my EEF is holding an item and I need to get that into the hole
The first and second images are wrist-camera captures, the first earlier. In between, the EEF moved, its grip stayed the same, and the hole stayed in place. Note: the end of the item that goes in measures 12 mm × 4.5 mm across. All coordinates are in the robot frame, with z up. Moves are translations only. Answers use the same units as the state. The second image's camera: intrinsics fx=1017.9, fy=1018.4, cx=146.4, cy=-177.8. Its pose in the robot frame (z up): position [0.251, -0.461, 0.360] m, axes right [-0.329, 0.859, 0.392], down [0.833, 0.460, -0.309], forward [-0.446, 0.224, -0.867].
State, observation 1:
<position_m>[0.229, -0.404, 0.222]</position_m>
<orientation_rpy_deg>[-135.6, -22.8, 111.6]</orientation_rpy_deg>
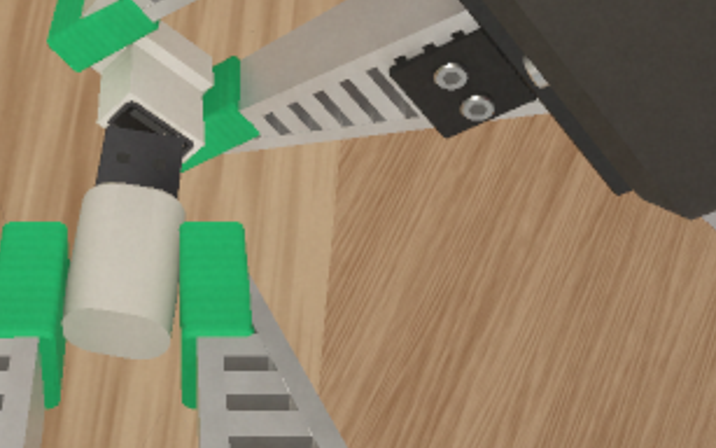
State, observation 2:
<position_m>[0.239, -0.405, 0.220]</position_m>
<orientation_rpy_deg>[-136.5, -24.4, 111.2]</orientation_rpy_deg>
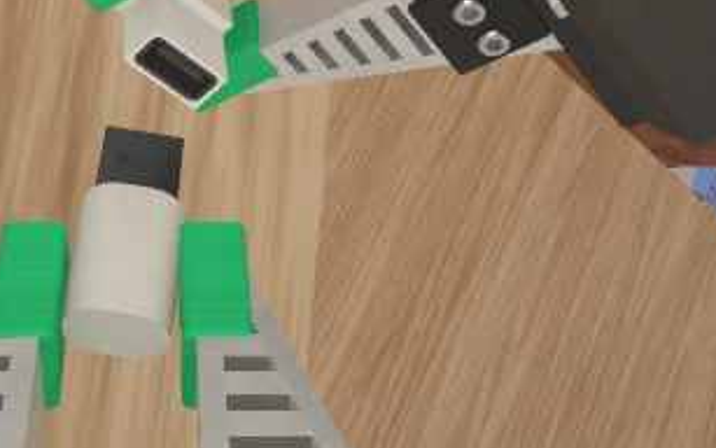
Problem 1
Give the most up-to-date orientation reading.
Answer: [-136.5, -24.4, 111.2]
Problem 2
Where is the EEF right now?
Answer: [0.239, -0.405, 0.220]
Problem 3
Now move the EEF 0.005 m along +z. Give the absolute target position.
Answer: [0.239, -0.405, 0.225]
